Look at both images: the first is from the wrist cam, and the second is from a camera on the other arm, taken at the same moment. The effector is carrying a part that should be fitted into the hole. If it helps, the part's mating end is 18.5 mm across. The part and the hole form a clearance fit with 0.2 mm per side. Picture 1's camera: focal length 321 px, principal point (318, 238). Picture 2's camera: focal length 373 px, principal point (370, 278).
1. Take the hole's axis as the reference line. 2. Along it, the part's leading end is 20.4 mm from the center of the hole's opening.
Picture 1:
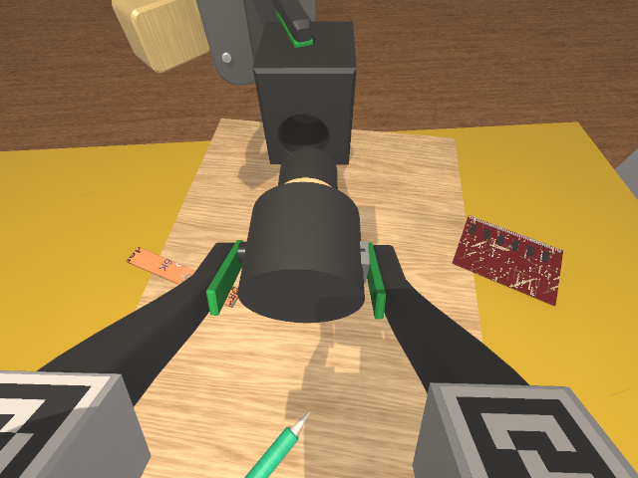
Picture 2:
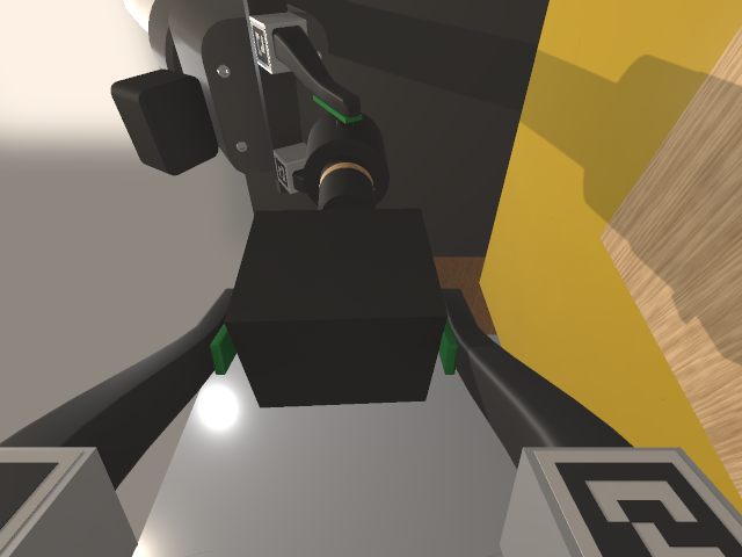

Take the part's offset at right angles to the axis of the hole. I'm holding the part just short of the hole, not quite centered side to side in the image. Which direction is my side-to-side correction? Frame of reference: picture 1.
Leftward.

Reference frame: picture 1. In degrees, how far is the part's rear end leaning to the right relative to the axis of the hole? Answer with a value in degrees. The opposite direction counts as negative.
0.2

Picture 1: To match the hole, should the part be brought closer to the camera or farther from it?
Farther

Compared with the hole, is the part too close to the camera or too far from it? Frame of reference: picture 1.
Too close
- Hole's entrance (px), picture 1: (303, 137)
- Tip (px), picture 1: (309, 167)
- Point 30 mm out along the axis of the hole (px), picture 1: (298, 197)
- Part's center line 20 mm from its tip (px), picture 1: (306, 215)
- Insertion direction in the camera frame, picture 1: [0.03, -0.82, 0.57]
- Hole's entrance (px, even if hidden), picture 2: (361, 252)
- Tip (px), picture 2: (347, 216)
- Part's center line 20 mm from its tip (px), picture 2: (346, 183)
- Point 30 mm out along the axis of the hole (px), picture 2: (357, 191)
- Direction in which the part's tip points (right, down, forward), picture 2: [0.05, 0.71, -0.71]
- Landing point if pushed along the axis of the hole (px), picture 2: (347, 260)
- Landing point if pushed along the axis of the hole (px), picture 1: (311, 128)

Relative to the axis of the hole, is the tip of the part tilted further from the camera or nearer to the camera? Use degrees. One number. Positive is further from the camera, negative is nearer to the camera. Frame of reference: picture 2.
-0.2
